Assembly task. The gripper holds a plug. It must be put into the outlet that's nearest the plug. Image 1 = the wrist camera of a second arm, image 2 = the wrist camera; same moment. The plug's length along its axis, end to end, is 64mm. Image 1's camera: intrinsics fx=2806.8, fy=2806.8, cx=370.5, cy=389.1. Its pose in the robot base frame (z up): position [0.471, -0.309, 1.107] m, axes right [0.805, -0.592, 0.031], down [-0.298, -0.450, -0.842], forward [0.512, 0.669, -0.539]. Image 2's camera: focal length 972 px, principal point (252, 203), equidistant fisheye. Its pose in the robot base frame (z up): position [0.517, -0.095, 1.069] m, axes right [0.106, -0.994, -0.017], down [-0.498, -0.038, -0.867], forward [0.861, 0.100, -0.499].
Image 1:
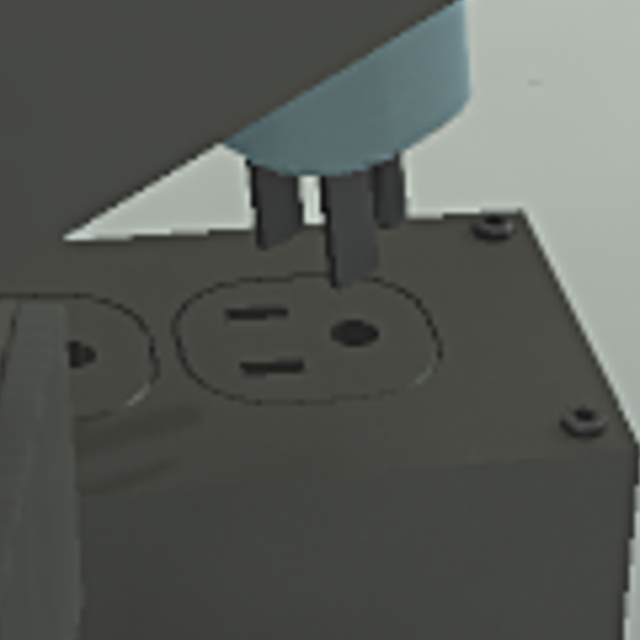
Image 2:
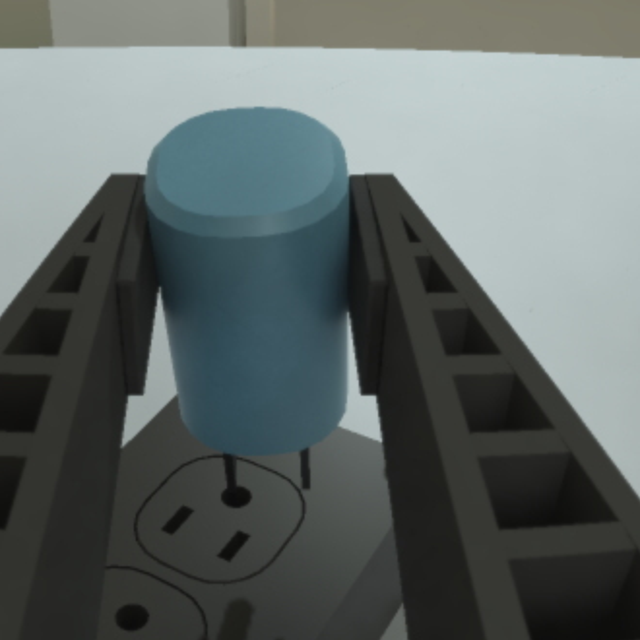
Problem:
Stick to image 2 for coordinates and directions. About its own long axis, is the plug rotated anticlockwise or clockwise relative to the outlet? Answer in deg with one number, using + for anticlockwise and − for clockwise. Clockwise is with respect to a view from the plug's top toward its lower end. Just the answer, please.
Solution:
31

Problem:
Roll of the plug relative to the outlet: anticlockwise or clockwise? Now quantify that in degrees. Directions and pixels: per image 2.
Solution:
31° anticlockwise

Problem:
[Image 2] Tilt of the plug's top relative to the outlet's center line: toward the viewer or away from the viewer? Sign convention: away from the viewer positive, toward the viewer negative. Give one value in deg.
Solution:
-7

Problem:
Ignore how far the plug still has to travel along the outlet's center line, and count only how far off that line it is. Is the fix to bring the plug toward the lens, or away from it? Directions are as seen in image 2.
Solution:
Away from the lens, 2.1 mm.

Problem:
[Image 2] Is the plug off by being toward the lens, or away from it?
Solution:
Toward the lens, 2.1 mm.

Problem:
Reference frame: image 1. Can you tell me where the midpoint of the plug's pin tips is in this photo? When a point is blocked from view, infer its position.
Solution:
(351, 241)

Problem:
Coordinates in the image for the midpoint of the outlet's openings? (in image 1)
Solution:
(306, 336)

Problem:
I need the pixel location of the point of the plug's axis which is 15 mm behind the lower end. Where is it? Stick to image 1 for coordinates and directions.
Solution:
(338, 128)

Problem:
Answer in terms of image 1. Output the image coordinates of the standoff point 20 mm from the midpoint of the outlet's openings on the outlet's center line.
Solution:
(309, 192)

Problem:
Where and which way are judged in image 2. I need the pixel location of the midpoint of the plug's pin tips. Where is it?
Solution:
(268, 455)

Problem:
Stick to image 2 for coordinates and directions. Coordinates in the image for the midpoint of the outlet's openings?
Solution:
(220, 515)

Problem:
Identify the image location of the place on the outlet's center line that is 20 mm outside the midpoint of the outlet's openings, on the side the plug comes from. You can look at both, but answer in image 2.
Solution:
(215, 441)

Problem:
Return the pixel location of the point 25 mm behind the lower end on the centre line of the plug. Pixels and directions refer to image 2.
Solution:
(260, 359)

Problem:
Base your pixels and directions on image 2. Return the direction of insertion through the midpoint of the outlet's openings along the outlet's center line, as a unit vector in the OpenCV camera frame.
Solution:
[0.02, 0.87, 0.50]

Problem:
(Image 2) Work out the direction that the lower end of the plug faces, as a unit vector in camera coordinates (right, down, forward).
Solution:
[0.06, 0.80, 0.60]

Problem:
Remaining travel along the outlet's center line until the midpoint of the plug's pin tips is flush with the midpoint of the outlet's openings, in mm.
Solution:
18.2 mm

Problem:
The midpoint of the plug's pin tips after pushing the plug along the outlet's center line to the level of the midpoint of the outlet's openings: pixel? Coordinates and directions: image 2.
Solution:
(269, 522)

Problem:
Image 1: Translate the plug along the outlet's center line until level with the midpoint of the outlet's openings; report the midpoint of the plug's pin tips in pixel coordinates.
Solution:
(346, 373)
